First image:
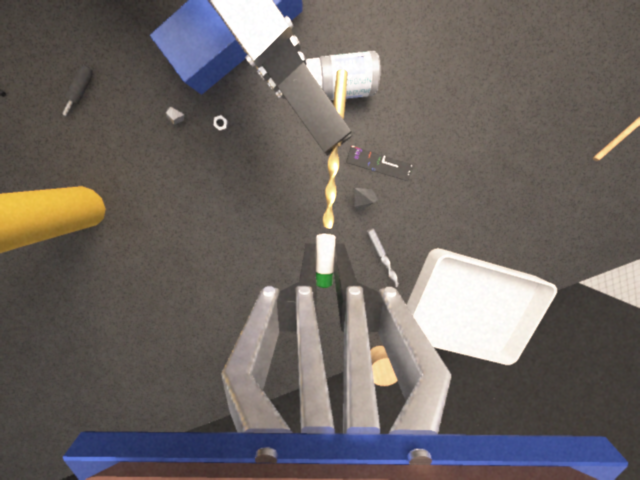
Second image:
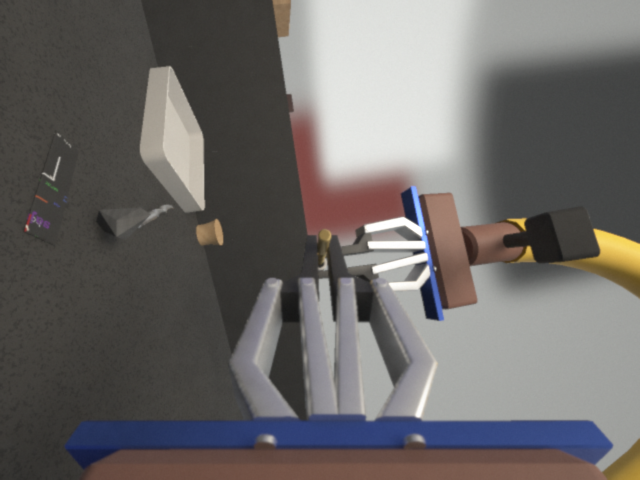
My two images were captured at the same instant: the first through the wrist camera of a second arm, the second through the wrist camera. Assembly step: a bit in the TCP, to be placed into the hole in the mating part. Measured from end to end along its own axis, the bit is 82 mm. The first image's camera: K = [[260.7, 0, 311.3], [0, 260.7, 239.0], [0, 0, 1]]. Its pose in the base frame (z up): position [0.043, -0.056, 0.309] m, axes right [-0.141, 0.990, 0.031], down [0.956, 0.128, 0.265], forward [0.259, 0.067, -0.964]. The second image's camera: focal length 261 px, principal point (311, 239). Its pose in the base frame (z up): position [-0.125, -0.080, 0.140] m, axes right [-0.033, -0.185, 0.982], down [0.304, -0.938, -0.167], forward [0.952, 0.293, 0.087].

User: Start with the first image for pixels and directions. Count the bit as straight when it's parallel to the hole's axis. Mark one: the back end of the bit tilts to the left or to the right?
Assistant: right

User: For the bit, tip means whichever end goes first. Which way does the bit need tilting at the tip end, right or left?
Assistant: Right
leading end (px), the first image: (327, 227)
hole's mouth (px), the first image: (326, 235)
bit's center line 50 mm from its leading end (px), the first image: (336, 136)
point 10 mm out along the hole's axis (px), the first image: (326, 218)
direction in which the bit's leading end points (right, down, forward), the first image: [-0.08, 0.97, 0.22]
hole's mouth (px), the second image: (319, 263)
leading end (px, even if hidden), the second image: (319, 261)
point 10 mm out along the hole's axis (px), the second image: (320, 261)
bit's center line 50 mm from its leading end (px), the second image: (322, 248)
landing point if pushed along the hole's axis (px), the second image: (319, 262)
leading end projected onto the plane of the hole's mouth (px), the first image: (327, 235)

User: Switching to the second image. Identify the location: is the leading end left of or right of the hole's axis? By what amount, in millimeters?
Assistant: left, 0.2 mm
